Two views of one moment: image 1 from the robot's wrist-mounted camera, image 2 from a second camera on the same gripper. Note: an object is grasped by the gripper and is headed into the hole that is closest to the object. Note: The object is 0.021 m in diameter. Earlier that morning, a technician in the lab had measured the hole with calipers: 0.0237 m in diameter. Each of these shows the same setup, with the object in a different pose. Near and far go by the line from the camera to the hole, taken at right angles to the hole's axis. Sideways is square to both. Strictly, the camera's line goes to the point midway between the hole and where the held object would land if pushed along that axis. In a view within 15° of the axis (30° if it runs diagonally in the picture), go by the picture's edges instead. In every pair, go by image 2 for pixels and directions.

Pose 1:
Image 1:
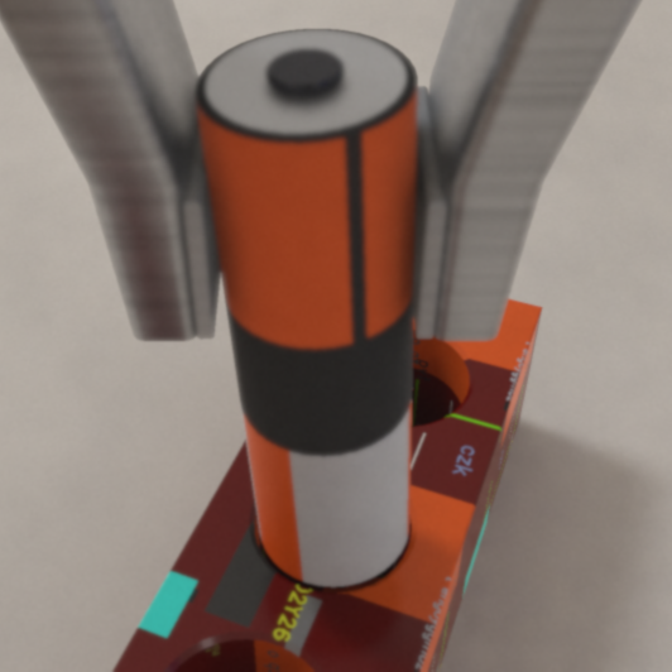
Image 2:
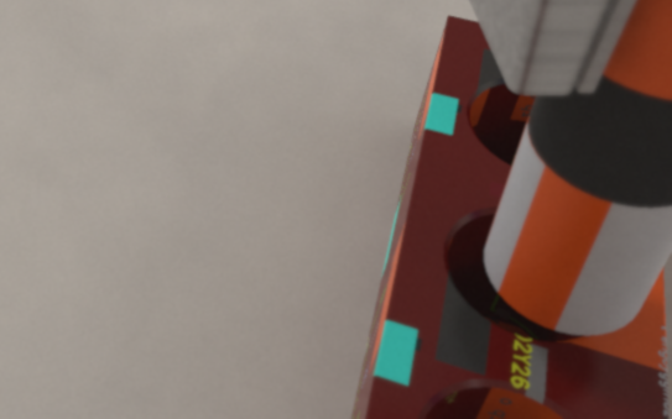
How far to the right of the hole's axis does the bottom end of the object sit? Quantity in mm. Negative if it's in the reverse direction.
3.9

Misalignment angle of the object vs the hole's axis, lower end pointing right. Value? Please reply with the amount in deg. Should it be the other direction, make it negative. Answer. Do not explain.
2
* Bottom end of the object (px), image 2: (561, 272)

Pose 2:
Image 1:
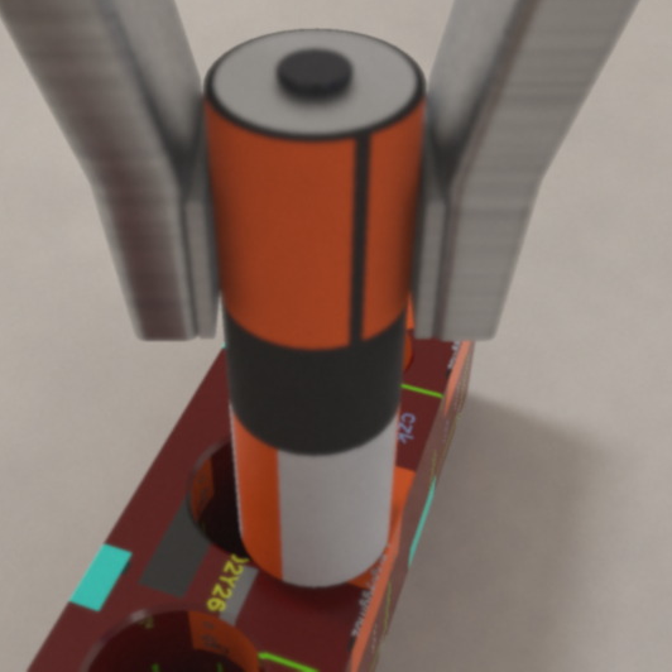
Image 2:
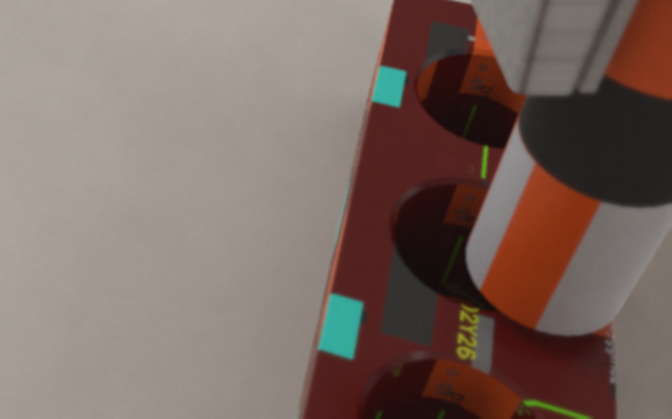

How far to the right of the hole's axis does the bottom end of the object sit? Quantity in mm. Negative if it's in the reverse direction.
9.8

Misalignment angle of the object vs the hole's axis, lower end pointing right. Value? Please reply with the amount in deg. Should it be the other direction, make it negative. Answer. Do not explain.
0
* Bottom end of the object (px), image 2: (542, 272)

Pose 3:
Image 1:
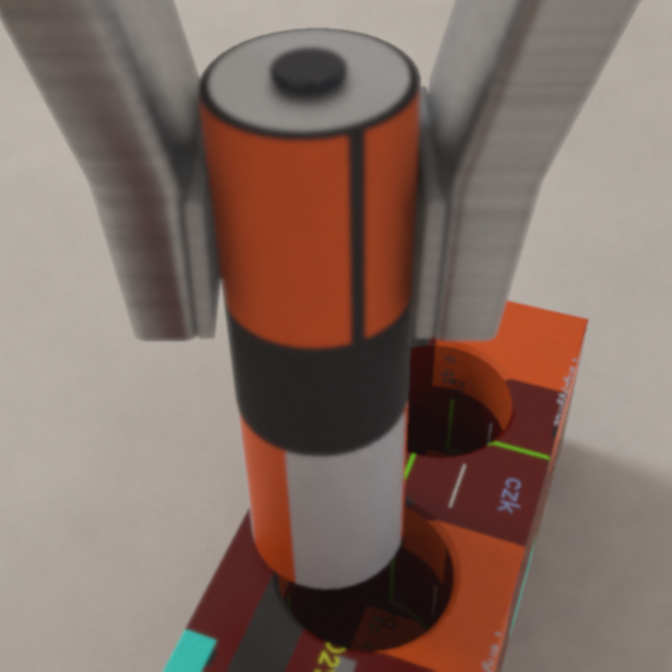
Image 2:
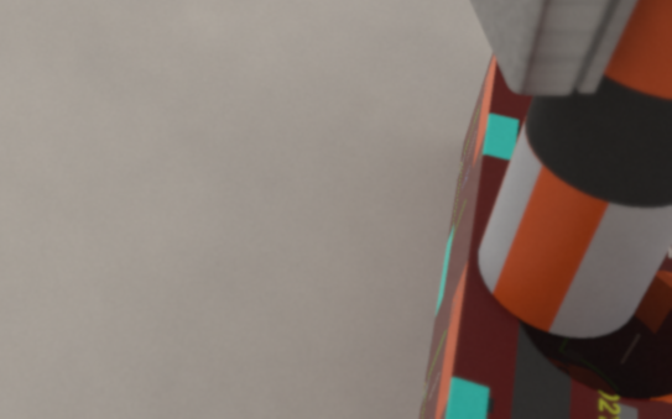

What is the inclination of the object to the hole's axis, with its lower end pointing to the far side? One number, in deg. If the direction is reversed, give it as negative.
0

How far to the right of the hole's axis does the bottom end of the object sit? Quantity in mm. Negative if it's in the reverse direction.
-8.2

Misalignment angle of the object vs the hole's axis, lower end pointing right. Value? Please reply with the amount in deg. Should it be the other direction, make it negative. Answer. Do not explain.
1
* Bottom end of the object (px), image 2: (555, 274)

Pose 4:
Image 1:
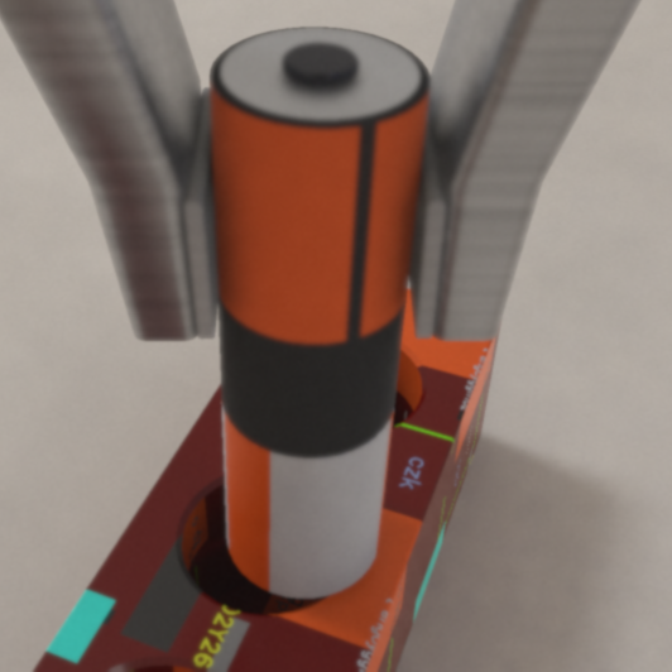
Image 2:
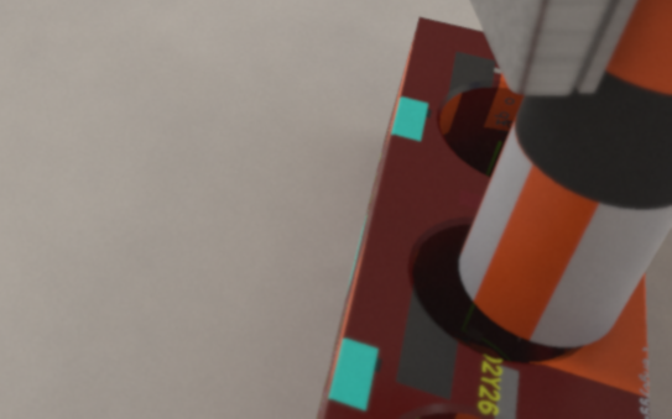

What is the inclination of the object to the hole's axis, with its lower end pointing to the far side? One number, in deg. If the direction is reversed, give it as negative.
-2

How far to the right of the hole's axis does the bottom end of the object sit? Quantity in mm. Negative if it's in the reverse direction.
4.1
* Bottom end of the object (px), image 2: (536, 284)

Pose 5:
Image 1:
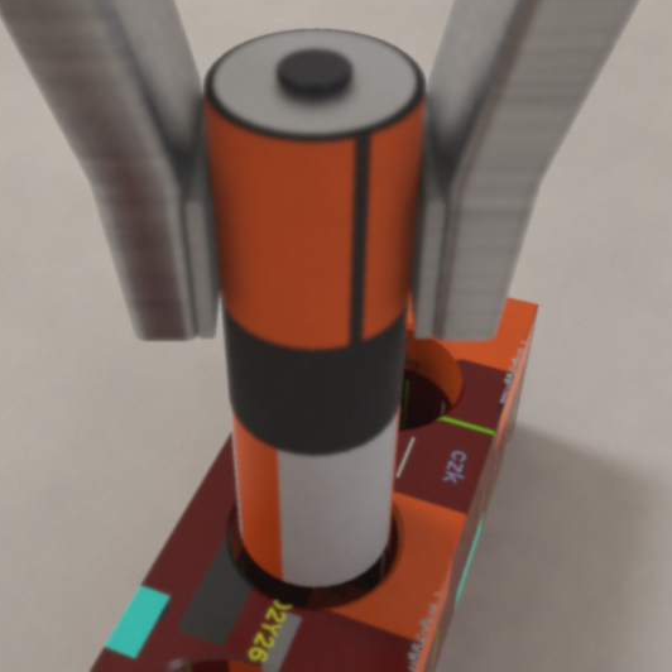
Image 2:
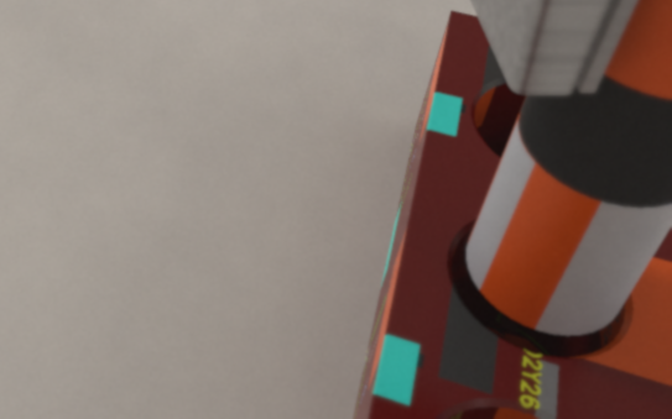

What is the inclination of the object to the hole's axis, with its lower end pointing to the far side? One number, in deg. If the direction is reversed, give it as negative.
0

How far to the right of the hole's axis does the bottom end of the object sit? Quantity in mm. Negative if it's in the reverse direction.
0.0

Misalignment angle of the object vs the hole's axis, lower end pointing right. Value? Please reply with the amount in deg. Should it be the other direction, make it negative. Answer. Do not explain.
0
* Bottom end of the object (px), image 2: (542, 272)

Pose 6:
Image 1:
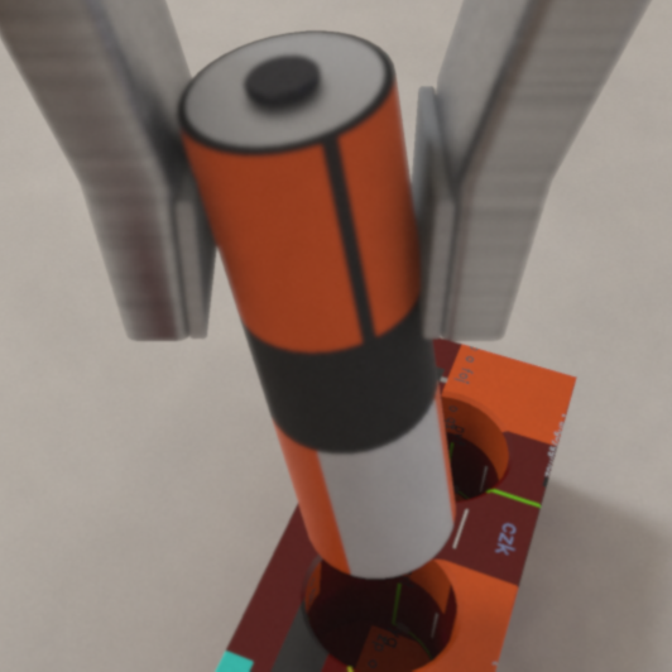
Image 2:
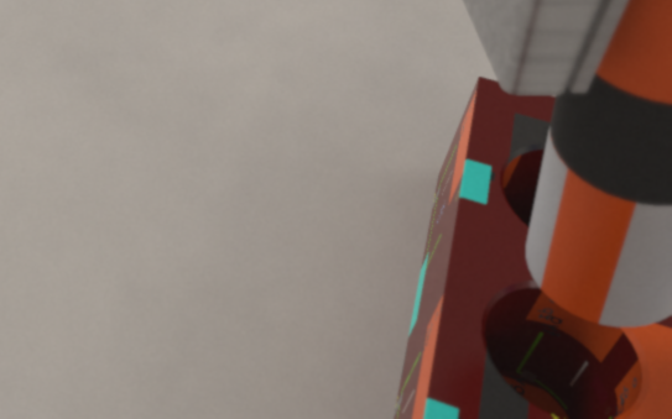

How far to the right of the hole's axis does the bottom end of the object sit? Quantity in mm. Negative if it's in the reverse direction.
-1.6

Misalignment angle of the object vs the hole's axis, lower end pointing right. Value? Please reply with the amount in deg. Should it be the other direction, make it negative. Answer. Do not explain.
8
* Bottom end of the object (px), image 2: (605, 263)
